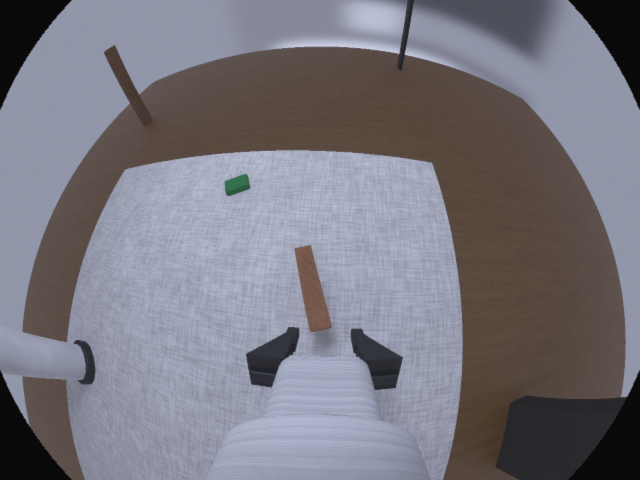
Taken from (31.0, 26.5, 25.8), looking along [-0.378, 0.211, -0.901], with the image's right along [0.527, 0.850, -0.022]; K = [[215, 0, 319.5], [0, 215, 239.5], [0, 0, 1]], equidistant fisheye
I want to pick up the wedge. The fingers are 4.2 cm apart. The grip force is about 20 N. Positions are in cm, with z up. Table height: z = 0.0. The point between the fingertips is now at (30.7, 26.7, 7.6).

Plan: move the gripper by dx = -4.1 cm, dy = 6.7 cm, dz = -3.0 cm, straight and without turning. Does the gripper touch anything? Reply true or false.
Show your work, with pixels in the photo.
Path of the gripper's tip: (325, 332) to (358, 264)
Height above the table: 7.6 cm to 4.7 cm
Nothing is in the way.
Answer: false

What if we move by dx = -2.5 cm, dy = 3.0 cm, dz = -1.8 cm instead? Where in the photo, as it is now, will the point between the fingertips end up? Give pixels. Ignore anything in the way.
(337, 293)

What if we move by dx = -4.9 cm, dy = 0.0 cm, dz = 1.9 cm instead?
(292, 279)

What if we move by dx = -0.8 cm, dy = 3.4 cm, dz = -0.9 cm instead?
(352, 304)

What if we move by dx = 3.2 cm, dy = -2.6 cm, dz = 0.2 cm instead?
(319, 381)

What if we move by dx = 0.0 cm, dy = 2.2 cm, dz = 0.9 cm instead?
(348, 318)

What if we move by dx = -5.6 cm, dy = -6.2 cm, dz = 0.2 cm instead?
(231, 311)

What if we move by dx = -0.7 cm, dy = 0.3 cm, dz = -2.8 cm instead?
(323, 325)

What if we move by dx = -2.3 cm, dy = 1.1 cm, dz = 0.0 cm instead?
(321, 303)
